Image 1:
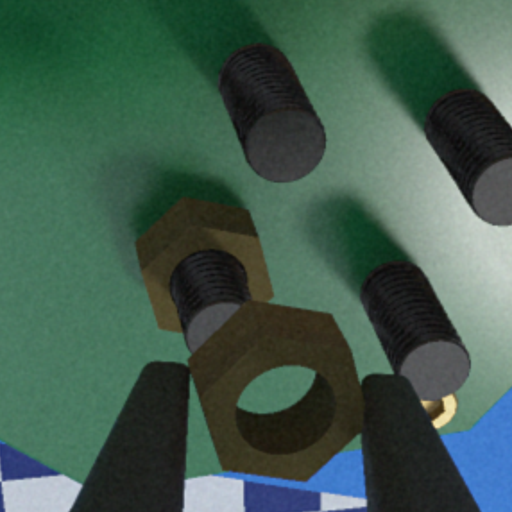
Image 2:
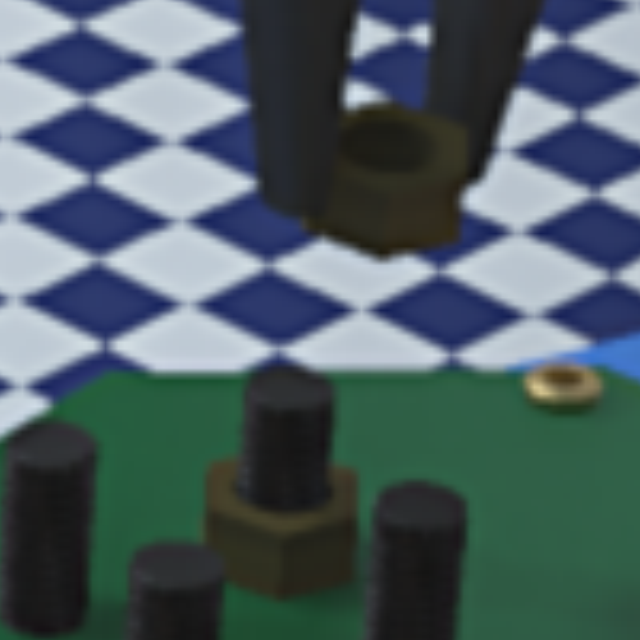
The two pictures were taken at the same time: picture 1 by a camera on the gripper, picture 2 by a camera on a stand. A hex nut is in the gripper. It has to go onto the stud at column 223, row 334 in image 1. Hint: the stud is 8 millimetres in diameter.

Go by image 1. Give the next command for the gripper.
Tilt the hex nut's tail end 3 deg left and 3 deg away from the camera, pivoting on its leading end. Shift the hex nut 3.0 mm left and 8.2 mm away from the camera. Then guide it straight on.
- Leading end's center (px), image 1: [268, 370]
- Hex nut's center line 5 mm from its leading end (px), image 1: [281, 400]
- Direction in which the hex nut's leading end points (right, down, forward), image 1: [-0.13, -0.44, 0.89]
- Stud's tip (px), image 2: [291, 385]
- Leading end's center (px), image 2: [379, 215]
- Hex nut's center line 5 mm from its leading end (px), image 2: [385, 164]
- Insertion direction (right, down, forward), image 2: [-0.03, 0.86, 0.51]
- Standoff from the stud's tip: 20.1 mm
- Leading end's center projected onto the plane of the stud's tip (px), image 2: [361, 428]
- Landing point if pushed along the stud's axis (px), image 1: [231, 257]
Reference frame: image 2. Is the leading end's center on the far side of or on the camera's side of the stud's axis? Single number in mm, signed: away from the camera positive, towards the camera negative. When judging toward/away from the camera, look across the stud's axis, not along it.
-6.2
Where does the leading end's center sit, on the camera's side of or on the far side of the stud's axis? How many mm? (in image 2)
6.2 mm to the camera's side
